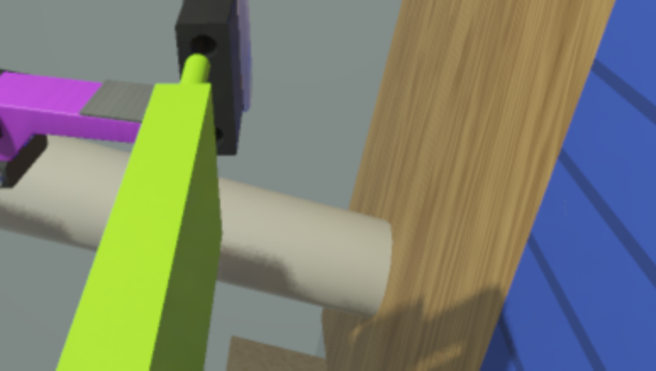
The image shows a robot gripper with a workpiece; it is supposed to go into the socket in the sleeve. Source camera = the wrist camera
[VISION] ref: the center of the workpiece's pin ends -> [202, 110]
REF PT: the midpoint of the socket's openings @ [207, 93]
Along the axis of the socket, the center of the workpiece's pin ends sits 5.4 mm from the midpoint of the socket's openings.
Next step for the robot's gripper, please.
It's lined up and straight, so guide it straight in.
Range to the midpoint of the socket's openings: 12.6 cm
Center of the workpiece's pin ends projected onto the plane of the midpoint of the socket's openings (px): [206, 93]
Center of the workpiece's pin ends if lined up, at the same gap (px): [203, 111]
